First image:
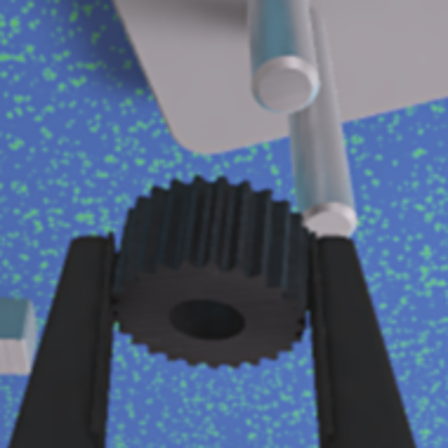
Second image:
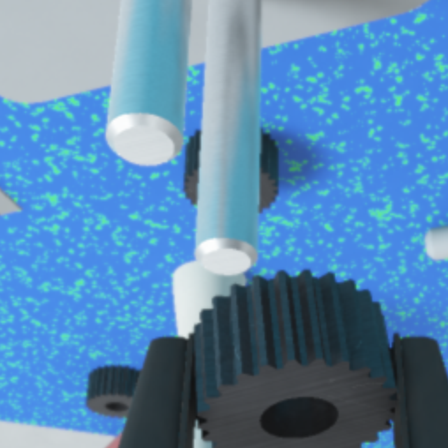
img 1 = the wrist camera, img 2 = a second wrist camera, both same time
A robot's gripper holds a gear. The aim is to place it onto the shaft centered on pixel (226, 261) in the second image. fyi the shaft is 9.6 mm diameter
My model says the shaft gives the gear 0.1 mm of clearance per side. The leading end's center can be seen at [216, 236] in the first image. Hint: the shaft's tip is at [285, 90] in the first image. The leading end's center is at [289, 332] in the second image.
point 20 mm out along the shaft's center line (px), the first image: [294, 183]
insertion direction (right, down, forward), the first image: [0.00, -0.71, 0.70]
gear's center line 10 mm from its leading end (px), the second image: [296, 395]
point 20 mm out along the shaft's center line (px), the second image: [222, 381]
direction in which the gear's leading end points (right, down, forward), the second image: [-0.10, -0.81, 0.57]
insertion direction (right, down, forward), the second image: [0.00, -0.90, 0.44]
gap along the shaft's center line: 18.1 mm
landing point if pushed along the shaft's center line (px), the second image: [288, 218]
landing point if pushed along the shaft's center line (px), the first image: [216, 152]
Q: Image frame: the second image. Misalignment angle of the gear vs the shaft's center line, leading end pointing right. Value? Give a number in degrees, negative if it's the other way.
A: -5.0
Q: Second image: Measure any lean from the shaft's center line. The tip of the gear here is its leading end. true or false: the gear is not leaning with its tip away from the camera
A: false
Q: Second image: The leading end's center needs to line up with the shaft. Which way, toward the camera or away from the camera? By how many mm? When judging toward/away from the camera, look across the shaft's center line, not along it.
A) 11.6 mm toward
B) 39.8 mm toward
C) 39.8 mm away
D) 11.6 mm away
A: D
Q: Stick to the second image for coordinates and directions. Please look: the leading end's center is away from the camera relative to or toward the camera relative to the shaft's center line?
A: toward
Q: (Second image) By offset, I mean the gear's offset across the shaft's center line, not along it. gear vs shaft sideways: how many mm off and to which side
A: 9.0 mm, right
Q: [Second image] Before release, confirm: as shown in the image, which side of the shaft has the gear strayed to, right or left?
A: Right
